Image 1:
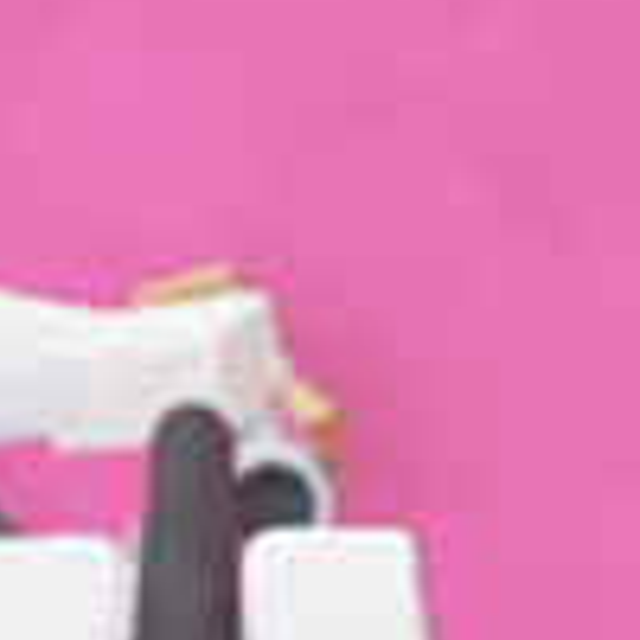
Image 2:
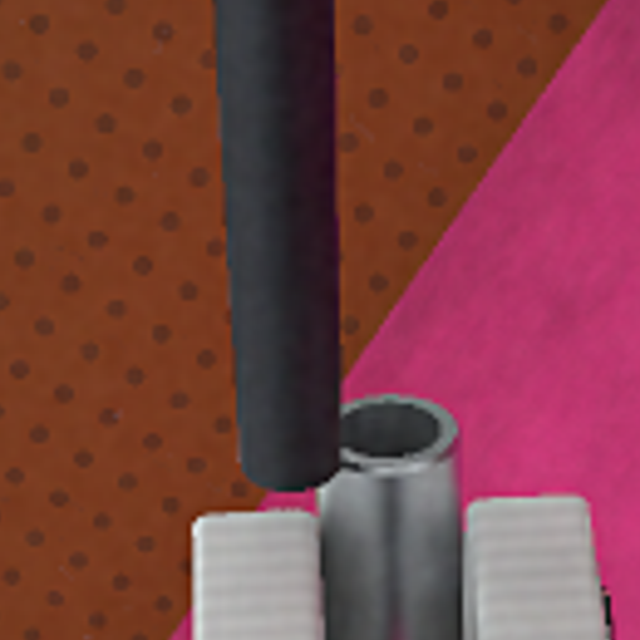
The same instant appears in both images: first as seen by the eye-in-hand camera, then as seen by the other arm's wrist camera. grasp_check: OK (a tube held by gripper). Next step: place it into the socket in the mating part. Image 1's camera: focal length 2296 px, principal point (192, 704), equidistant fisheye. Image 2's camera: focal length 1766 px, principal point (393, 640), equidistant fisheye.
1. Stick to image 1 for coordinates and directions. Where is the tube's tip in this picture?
(192, 442)

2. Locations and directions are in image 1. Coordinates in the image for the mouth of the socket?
(271, 506)

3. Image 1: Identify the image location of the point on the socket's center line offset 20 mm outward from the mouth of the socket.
(300, 575)

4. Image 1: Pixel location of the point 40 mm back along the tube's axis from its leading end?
(189, 607)

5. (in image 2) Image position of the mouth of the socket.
(387, 429)

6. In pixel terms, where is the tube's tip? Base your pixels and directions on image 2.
(291, 461)

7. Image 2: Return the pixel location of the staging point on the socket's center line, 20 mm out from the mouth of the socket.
(378, 142)

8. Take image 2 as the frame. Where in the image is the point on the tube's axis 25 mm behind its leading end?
(277, 92)

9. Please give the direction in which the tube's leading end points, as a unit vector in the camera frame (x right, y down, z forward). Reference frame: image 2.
[0.00, 0.74, 0.67]

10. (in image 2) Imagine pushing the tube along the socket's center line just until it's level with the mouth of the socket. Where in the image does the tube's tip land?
(292, 476)

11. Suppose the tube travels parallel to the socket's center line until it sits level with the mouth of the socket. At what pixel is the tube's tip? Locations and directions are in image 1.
(191, 439)

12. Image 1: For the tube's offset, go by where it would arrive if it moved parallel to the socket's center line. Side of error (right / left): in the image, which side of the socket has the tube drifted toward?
Left

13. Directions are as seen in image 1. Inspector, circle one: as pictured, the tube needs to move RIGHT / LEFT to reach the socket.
Right

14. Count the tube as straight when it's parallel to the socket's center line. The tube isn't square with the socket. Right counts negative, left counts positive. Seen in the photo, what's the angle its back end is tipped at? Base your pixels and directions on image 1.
3.9°

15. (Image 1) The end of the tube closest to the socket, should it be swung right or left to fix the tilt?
It should be swung left.

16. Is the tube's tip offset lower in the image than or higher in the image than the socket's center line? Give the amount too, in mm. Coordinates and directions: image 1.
higher, 5.2 mm

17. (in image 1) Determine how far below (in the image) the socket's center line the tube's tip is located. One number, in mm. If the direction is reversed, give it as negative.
-5.2

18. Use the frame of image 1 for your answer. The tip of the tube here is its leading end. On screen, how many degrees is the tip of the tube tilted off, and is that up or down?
2.0°, up

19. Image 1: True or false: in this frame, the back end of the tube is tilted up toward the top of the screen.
False
